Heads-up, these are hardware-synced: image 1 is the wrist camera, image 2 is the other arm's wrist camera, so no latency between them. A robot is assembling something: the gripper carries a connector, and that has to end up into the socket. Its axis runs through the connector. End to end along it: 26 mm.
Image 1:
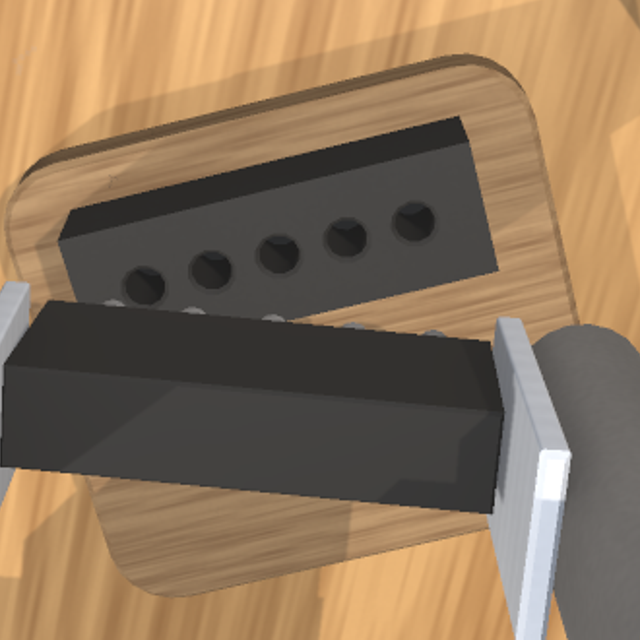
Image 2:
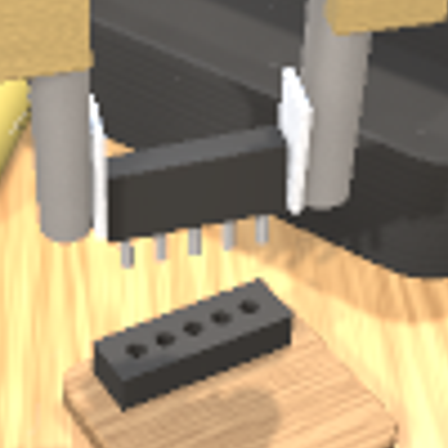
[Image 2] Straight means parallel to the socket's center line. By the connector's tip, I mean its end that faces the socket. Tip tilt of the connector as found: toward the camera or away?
As found, the tip is tilted 3° toward the camera.
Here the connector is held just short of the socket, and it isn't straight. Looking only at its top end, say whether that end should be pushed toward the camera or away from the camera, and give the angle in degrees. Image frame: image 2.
Toward the camera, 3°
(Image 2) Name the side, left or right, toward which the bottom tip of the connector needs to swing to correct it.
left
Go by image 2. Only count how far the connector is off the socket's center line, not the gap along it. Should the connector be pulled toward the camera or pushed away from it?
pulled
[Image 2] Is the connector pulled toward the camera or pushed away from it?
pushed
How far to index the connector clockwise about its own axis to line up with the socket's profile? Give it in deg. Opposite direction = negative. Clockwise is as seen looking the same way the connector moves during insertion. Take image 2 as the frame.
-19
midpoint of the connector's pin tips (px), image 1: (272,329)
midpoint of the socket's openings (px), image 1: (279,256)
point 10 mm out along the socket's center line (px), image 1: (278,291)
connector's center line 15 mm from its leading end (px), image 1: (259,387)
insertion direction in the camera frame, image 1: [-0.01, -0.28, 0.96]
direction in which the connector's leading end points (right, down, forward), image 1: [0.05, -0.20, 0.98]
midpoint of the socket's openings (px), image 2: (193,327)
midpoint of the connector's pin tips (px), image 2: (195,252)
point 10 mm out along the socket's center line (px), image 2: (195,296)
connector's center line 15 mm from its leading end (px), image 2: (193,196)
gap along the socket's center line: 22.3 mm
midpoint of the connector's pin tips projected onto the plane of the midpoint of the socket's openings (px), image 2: (190,325)
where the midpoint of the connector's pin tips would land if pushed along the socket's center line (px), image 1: (275,246)
